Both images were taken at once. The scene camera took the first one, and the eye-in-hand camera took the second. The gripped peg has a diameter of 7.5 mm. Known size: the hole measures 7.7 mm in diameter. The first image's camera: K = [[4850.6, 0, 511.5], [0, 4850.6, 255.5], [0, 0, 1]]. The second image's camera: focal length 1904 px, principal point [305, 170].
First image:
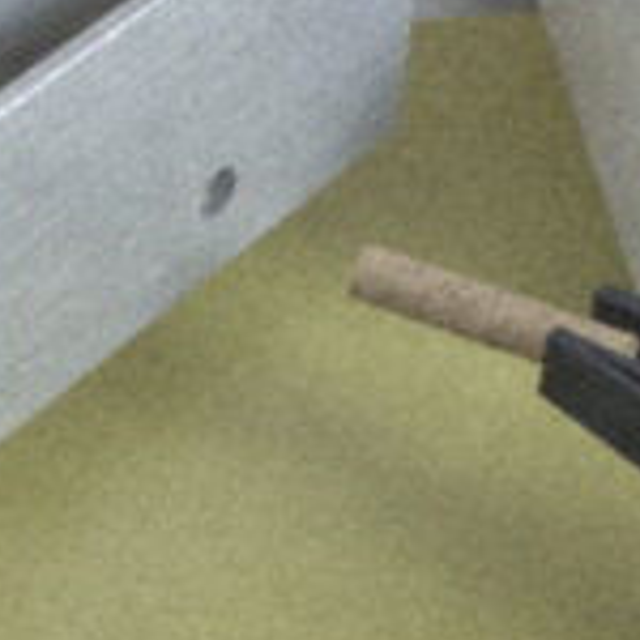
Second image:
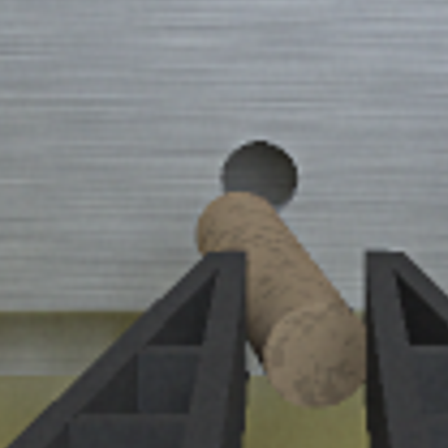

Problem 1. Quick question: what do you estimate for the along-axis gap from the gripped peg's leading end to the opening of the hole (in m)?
0.0240 m
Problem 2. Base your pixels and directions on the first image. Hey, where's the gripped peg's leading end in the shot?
[362, 271]
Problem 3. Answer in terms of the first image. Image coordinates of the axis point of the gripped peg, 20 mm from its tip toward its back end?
[503, 321]
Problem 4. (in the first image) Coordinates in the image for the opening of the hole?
[218, 192]
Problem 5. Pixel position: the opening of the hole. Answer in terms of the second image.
[259, 179]
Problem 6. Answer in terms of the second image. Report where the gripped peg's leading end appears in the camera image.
[238, 233]
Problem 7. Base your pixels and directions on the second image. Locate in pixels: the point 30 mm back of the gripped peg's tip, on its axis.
[300, 327]
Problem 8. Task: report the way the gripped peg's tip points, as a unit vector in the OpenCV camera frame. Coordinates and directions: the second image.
[-0.18, -0.19, 0.96]
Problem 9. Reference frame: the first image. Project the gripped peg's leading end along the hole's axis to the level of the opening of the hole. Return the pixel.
[212, 196]
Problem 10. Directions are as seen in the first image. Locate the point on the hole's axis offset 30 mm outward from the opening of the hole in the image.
[405, 287]
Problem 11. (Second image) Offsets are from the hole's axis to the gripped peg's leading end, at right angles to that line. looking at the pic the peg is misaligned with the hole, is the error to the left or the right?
to the left
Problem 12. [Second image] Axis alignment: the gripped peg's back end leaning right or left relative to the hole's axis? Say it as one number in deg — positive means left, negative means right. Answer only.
-10
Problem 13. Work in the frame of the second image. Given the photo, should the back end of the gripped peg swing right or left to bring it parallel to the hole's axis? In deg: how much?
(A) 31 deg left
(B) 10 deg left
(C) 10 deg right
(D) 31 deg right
B
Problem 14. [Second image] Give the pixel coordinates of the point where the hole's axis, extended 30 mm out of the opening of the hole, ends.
[250, 251]
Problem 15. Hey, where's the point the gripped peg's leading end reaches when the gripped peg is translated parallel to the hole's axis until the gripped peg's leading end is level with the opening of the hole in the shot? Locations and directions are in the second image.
[246, 177]
